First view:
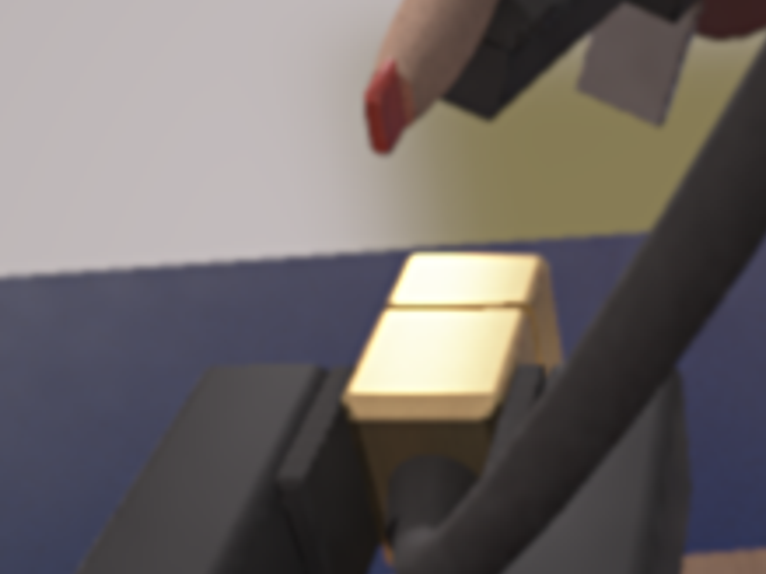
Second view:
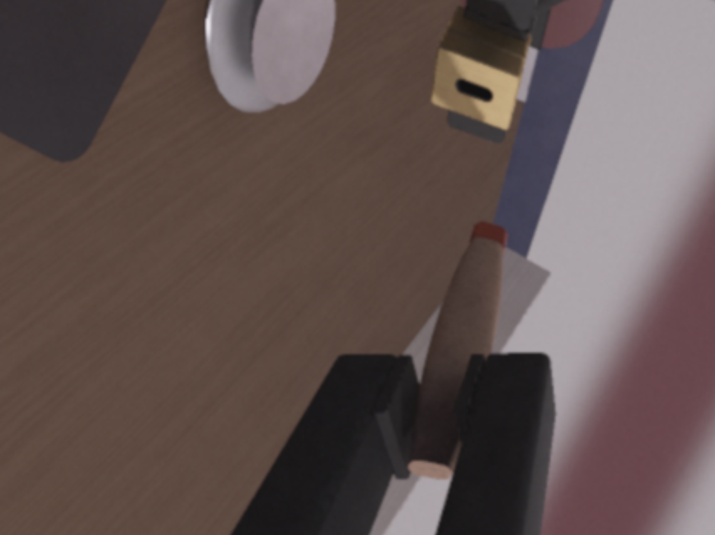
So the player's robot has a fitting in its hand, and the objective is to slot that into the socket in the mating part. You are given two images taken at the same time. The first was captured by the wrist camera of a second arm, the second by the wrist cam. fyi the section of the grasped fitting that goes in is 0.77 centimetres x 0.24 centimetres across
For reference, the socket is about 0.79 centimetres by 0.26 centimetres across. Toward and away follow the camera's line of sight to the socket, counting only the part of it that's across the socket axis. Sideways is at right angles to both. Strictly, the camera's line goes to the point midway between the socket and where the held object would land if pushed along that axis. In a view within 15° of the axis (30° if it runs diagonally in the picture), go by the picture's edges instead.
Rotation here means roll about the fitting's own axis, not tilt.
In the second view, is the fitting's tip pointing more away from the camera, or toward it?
Away

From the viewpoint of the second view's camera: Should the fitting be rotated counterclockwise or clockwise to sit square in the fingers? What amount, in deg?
Counterclockwise, 19 degrees

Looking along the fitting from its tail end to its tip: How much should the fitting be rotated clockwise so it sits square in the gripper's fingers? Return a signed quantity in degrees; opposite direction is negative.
-19

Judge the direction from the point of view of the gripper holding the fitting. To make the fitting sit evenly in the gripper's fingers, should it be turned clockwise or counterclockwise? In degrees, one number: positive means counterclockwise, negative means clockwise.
19
